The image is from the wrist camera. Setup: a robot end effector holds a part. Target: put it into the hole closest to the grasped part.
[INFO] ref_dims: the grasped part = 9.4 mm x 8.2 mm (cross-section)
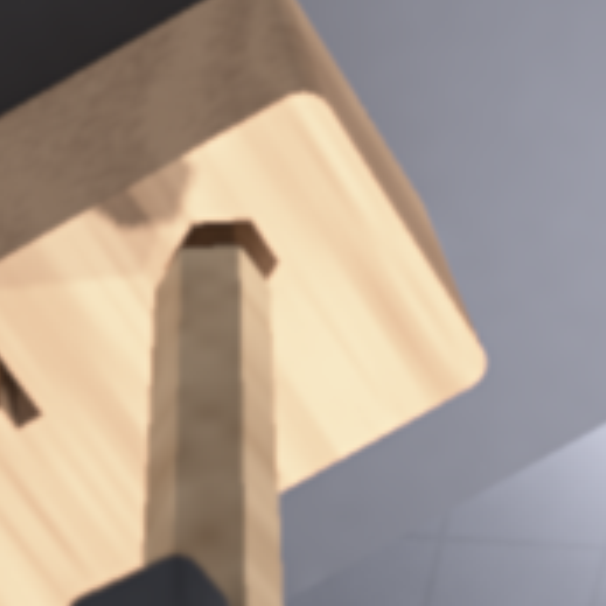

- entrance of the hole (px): [221, 265]
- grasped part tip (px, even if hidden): [212, 285]
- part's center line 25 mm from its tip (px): [211, 522]
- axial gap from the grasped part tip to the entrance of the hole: 7.5 mm
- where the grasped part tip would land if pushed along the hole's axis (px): [202, 235]
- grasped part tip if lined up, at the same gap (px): [232, 315]
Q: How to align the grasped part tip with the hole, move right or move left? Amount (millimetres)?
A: right, 1.1 mm
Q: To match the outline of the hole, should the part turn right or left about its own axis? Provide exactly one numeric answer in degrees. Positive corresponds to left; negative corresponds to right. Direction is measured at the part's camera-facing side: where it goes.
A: -2
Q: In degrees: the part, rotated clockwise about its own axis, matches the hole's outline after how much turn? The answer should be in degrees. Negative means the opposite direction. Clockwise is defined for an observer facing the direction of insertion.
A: 2
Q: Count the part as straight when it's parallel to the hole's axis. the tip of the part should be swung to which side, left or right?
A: left
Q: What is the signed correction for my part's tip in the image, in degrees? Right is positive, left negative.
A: -7°
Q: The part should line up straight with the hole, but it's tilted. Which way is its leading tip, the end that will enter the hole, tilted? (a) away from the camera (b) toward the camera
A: b
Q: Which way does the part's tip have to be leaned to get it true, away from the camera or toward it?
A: Away
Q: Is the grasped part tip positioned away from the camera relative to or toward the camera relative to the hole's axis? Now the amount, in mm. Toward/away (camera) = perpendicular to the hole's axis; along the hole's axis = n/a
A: toward, 3.2 mm
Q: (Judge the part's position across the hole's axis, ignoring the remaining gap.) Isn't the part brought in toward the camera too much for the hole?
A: Yes
